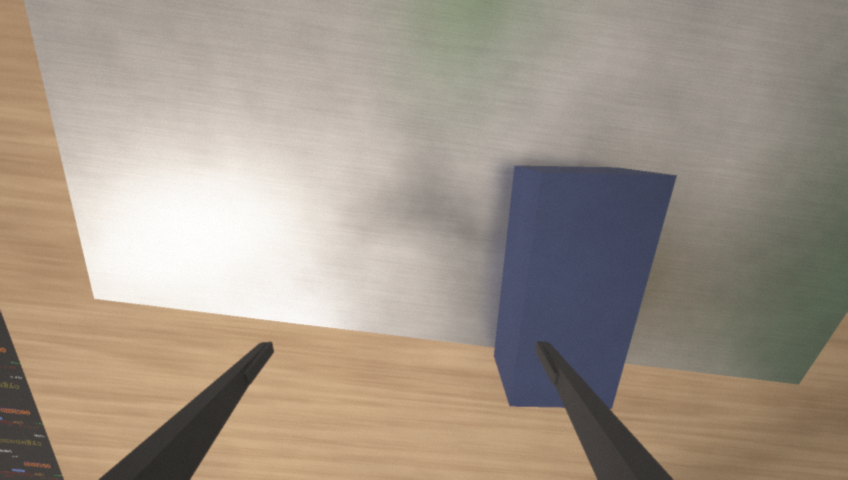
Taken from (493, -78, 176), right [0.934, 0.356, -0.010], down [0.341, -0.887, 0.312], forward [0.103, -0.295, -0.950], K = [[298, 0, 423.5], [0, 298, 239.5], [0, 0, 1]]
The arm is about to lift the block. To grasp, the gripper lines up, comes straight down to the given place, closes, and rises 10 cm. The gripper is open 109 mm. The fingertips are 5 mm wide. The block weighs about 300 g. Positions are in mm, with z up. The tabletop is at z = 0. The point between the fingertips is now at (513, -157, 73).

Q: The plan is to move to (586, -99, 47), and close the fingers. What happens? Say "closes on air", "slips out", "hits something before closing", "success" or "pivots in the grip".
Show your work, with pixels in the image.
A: Open fingertips: (480, 261) and (716, 260)
Their height above the table: 47 mm
Way in: clear.
Between the pads: nothing. They close 5 mm short of it.
Answer: closes on air

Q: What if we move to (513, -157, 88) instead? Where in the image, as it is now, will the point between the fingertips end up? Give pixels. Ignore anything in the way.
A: (400, 374)

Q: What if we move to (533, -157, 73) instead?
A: (449, 361)

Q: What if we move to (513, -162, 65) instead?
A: (401, 344)

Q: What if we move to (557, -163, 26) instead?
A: (477, 326)

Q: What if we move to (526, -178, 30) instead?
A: (418, 334)

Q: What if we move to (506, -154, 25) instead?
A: (401, 283)

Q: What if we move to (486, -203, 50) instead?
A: (329, 371)

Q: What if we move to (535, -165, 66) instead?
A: (446, 366)
